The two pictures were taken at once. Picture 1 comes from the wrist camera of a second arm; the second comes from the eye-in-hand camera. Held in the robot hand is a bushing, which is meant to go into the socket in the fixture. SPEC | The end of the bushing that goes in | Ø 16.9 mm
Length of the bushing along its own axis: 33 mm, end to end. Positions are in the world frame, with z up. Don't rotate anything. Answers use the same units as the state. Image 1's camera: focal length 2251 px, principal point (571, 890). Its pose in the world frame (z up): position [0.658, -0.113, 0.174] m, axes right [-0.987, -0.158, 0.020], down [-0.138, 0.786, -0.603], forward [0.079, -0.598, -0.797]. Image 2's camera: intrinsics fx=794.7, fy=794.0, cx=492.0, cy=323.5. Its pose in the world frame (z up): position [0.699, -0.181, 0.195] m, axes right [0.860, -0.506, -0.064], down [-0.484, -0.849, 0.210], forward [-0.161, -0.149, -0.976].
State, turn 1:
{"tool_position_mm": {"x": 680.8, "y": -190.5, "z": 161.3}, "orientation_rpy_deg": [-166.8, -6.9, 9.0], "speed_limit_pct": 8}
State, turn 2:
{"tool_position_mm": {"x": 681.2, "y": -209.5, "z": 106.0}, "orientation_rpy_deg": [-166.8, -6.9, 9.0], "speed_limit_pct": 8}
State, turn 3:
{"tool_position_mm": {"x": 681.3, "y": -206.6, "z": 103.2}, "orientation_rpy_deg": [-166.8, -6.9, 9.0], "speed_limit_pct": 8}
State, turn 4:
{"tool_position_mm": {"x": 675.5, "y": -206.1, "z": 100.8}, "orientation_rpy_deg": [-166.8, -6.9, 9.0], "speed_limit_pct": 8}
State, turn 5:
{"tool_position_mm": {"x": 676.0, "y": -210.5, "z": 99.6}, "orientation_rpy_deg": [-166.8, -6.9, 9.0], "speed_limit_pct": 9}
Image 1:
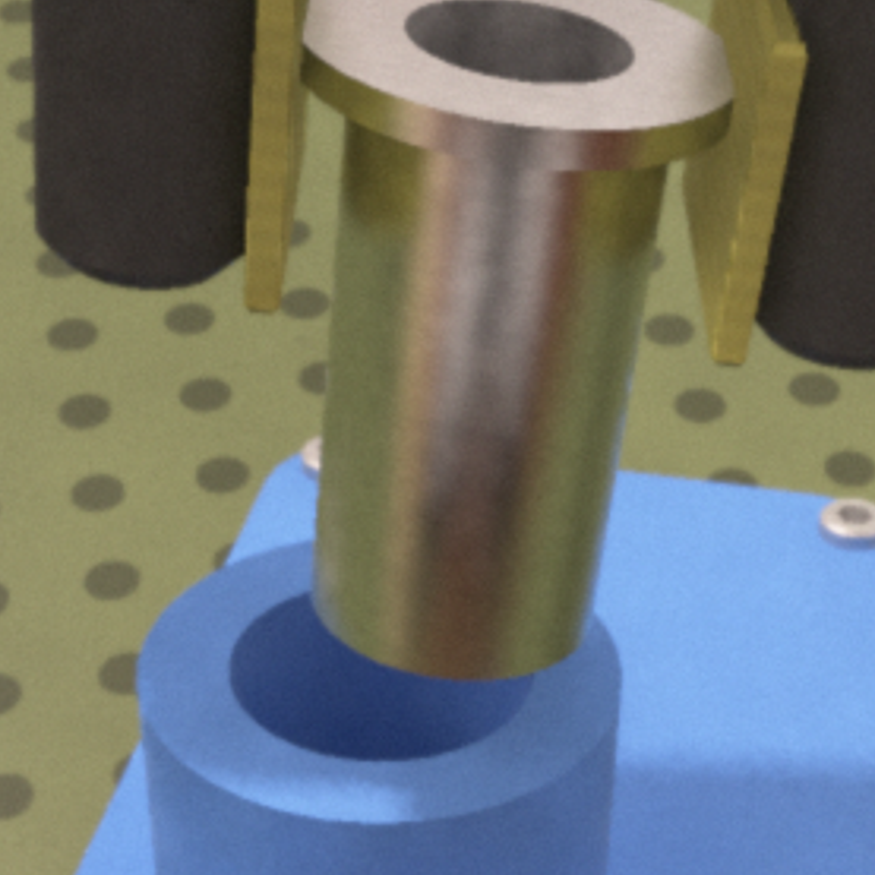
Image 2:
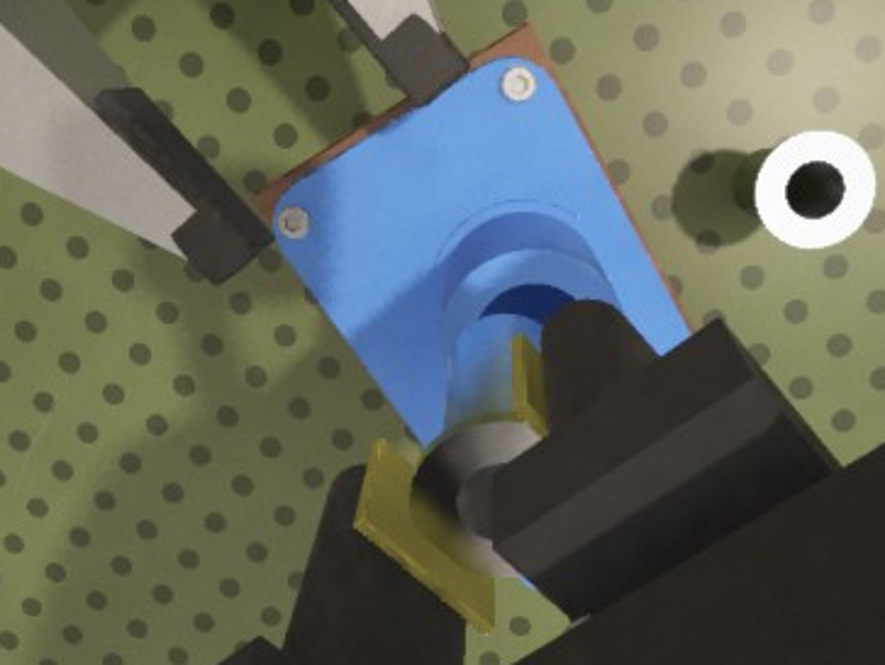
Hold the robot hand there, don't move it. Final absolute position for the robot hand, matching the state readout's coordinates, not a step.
{"x": 676.0, "y": -210.5, "z": 99.6}
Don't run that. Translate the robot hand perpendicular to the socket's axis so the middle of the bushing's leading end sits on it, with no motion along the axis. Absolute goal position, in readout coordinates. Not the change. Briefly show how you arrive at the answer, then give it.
Now at {"x": 676.0, "y": -210.5, "z": 99.6}
Move by {"x": 4.7, "y": -1.5, "z": -0.3}
x: 676.0 + 4.7 = 680.7
y: -210.5 - 1.5 = -212.0
z: 99.6 - 0.3 = 99.3
Answer: {"x": 680.7, "y": -212.0, "z": 99.3}
